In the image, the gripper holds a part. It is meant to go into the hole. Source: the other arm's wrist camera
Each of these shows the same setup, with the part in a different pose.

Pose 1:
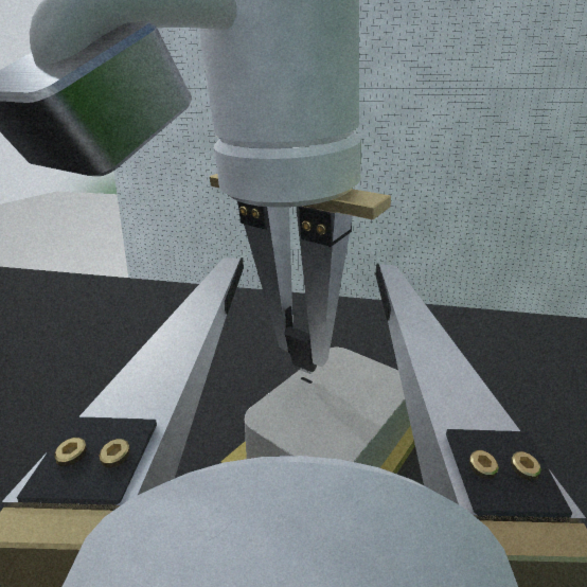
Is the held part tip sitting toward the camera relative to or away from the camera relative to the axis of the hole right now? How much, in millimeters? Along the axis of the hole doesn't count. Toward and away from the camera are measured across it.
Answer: Away, 2 mm
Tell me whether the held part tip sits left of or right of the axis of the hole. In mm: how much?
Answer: 0 mm
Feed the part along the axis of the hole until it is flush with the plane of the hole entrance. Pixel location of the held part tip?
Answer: x=306, y=378
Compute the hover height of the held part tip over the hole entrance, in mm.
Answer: 6 mm

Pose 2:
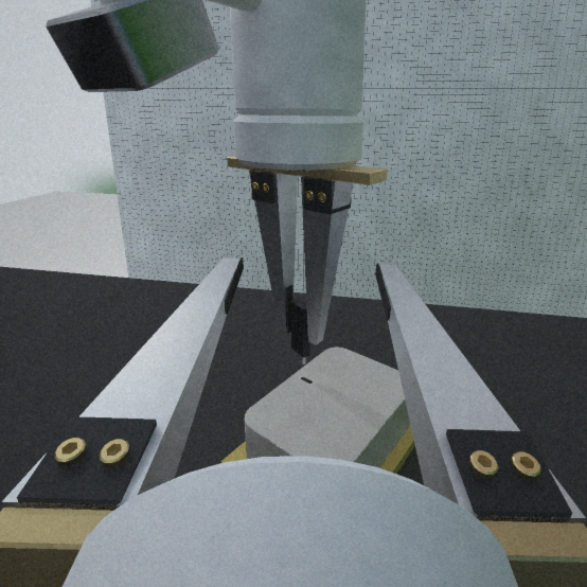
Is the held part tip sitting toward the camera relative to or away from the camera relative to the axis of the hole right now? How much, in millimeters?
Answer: Away, 4 mm
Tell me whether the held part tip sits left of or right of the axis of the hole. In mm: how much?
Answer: Left, 3 mm
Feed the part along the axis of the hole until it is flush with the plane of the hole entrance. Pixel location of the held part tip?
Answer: x=301, y=375
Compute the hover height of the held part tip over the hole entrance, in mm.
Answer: 10 mm

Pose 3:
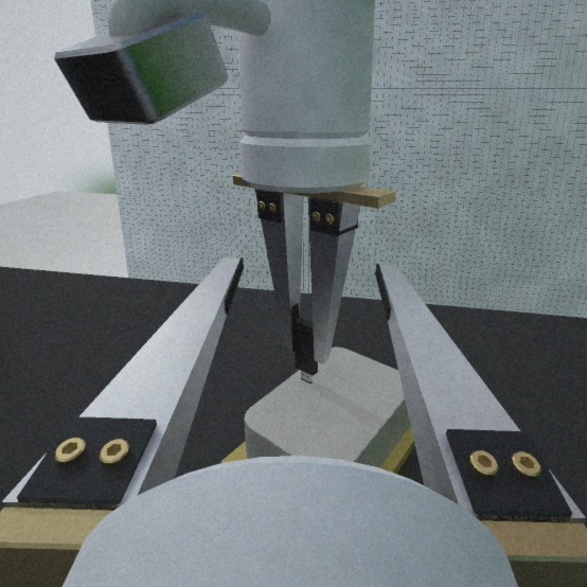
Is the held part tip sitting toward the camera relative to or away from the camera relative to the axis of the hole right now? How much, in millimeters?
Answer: 0 mm
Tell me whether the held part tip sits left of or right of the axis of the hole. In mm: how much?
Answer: 0 mm
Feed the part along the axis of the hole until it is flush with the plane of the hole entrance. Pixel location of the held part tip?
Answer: x=306, y=380
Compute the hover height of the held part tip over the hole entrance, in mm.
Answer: 1 mm

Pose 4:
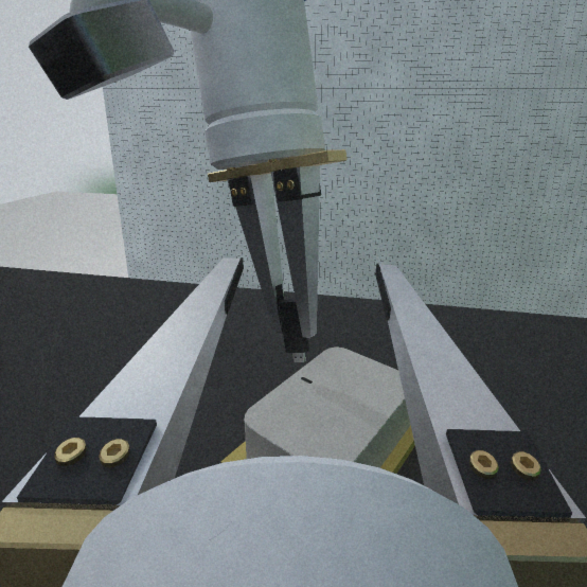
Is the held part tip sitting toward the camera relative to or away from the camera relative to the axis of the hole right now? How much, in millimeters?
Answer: Away, 4 mm
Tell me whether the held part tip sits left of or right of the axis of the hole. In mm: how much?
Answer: Left, 4 mm
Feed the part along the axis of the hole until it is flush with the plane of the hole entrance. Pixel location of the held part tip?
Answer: x=299, y=375
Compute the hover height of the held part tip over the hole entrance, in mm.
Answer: 11 mm

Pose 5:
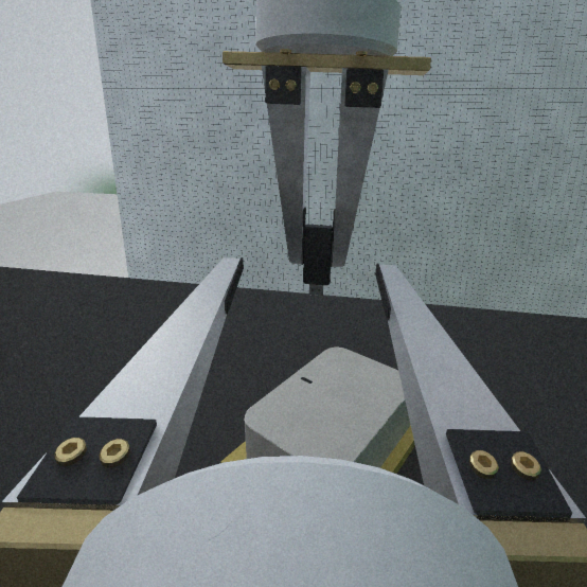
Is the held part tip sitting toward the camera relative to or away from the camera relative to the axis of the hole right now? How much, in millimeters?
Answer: Toward, 8 mm
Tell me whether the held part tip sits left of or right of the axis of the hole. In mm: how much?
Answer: Right, 5 mm
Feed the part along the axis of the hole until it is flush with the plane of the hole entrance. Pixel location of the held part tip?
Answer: x=315, y=388
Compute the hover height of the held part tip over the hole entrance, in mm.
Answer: 62 mm

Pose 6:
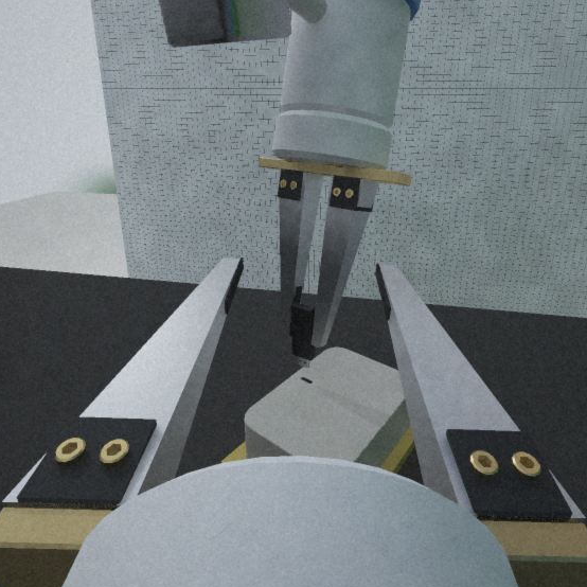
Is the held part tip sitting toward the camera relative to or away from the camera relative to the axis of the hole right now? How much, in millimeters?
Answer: Away, 1 mm
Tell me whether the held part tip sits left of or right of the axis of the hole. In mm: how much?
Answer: Left, 2 mm
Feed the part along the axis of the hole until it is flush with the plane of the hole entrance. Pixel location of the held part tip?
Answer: x=303, y=378
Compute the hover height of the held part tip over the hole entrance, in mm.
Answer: 10 mm

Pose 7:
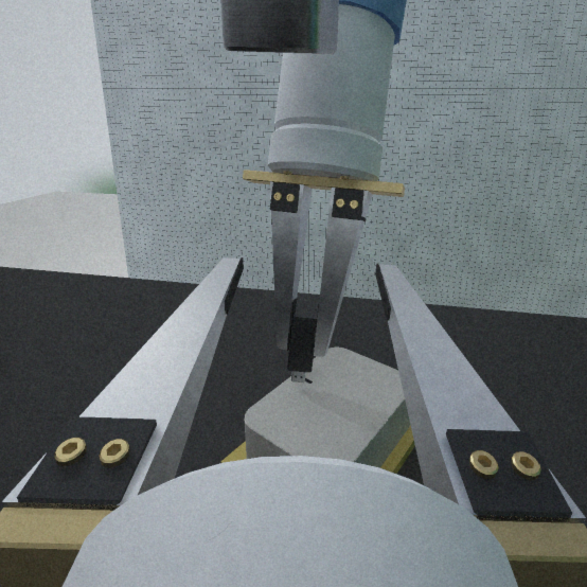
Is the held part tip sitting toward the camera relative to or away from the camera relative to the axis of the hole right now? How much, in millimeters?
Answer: Toward, 6 mm
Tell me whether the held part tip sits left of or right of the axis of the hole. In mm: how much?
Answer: Left, 5 mm
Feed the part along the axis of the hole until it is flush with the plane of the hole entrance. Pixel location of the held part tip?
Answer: x=297, y=386
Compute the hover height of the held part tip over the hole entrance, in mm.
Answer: 4 mm
